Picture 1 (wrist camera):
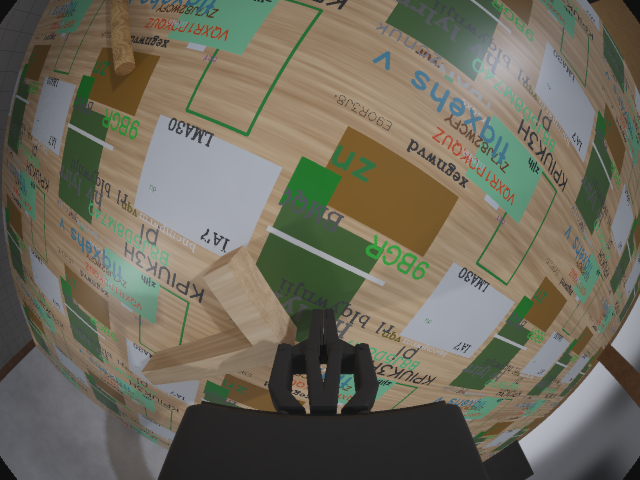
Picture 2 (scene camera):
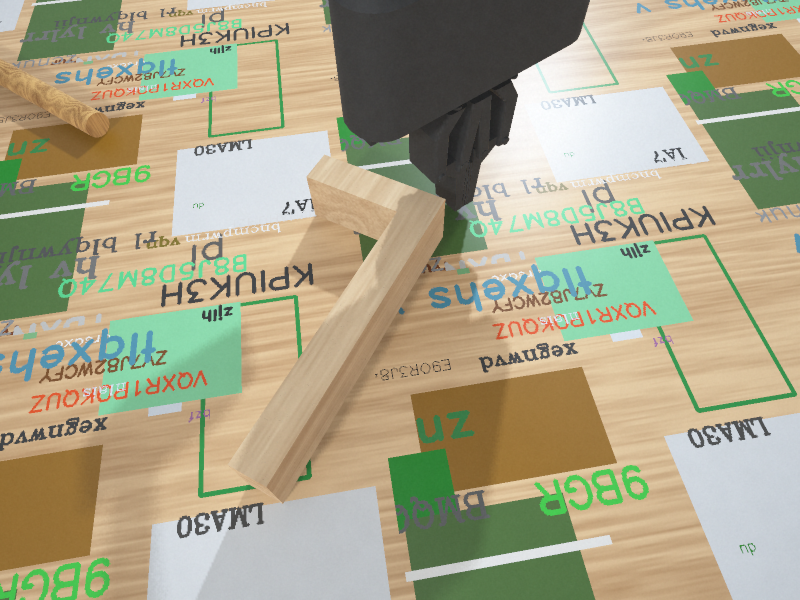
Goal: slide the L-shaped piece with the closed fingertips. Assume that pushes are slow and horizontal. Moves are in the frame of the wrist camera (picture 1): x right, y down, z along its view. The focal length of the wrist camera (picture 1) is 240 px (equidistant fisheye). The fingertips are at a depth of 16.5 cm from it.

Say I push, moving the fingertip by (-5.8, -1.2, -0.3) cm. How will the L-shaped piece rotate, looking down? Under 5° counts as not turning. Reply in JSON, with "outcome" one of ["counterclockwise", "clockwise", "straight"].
{"outcome": "counterclockwise"}

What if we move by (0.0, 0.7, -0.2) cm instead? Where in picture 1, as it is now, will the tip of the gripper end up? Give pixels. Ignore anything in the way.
(323, 329)

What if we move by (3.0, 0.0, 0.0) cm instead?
(364, 318)

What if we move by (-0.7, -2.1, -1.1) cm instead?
(312, 294)

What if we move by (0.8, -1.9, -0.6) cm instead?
(335, 295)
